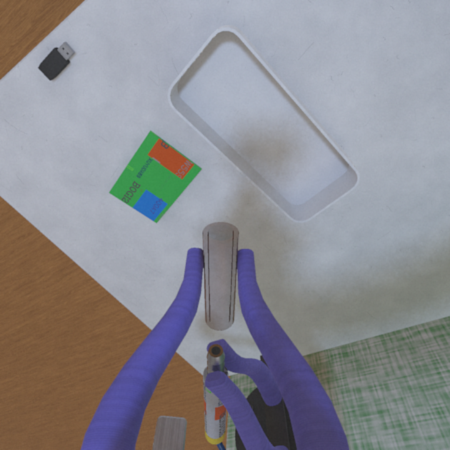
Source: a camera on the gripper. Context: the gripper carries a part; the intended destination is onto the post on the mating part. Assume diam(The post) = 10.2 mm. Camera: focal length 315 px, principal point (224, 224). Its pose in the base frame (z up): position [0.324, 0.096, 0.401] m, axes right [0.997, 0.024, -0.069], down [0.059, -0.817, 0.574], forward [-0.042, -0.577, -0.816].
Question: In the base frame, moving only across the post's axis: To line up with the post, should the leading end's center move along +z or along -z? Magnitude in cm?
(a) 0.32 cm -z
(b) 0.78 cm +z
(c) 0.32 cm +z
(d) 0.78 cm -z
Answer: c
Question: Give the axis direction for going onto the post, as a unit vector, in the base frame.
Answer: [0.00, -1.00, -0.03]
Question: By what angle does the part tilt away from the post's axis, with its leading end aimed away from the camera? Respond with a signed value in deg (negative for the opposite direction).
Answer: -1
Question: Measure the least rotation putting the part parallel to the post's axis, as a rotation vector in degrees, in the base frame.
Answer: [1, 0, 0]
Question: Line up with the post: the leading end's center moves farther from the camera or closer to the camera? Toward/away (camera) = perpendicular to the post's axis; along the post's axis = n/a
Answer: Closer
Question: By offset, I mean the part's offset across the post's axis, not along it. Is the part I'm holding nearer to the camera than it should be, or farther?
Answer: It's farther than it should be.
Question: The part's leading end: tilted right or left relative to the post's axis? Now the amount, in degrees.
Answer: 0 deg
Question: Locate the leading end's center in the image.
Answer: (219, 318)
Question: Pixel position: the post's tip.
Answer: (215, 350)
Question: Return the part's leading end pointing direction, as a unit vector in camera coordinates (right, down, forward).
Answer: [-0.02, 0.81, 0.58]
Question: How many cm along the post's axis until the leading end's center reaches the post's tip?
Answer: 2.37 cm
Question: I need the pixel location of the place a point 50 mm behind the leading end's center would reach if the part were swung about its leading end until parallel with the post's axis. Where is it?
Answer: (221, 242)
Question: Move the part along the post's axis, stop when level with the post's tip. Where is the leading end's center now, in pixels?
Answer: (219, 345)
